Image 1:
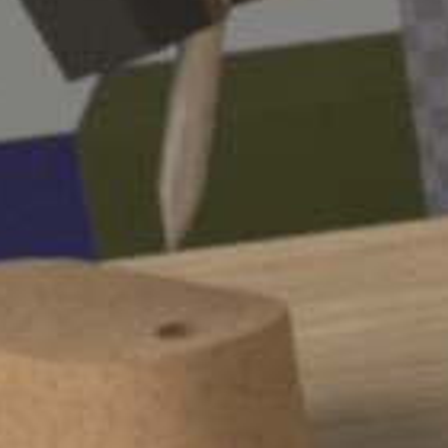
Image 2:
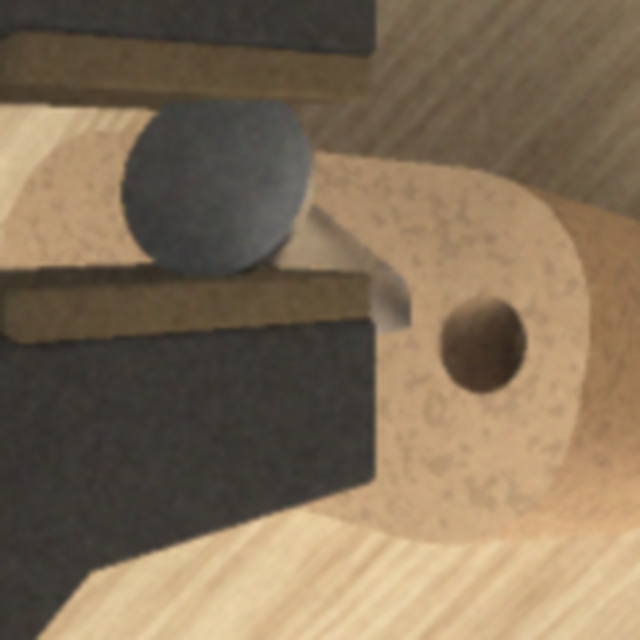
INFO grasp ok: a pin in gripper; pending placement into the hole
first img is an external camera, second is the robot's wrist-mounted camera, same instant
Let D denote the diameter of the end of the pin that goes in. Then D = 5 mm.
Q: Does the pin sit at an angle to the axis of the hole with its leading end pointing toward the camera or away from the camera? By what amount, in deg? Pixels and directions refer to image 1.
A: 6° away

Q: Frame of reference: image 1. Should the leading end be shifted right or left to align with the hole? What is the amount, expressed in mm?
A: 0 mm

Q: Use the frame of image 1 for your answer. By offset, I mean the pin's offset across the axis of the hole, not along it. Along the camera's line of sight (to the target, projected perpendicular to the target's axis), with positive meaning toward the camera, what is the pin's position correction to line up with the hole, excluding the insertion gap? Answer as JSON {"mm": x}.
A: {"mm": 2}

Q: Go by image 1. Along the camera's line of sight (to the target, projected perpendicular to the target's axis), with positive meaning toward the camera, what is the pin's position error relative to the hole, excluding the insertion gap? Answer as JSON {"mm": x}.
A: {"mm": -2}

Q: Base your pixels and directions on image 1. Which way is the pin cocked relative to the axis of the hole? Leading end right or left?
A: left
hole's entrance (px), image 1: (188, 328)
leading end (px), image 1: (172, 252)
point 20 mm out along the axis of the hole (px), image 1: (159, 156)
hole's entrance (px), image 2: (482, 344)
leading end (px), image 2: (407, 324)
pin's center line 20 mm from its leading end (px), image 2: (314, 254)
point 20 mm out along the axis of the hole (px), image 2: (334, 324)
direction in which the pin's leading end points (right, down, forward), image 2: [0.34, 0.30, 0.89]
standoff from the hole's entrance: 9 mm
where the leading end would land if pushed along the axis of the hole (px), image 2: (465, 332)
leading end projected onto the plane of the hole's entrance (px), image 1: (185, 325)
